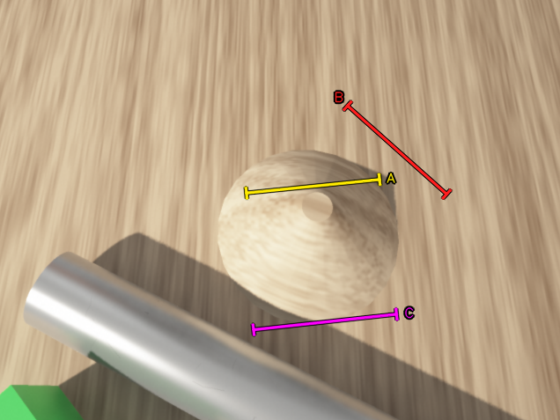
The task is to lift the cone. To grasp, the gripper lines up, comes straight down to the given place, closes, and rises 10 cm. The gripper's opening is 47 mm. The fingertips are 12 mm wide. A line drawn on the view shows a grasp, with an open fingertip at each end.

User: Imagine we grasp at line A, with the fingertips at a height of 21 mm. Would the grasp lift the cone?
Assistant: No.
